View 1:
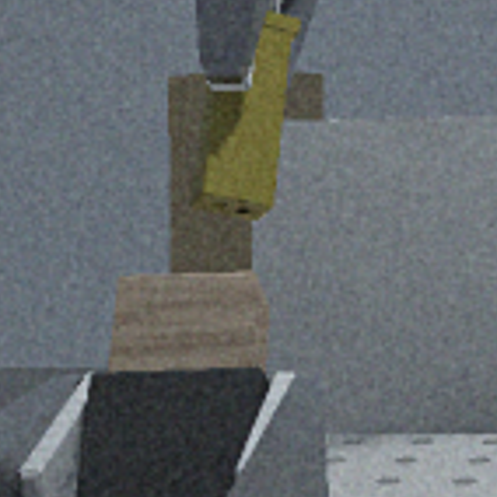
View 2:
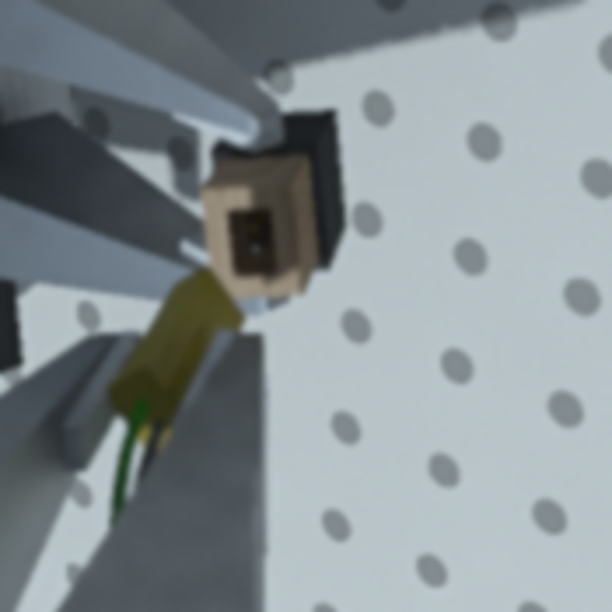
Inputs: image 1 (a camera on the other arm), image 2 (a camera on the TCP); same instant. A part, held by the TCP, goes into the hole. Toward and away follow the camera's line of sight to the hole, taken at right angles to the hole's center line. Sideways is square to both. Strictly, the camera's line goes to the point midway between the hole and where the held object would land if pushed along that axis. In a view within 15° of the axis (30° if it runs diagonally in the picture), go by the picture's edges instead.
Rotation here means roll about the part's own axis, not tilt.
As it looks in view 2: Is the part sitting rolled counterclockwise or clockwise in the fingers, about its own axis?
Counterclockwise

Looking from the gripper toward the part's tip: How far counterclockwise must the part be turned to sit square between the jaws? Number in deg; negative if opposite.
-32
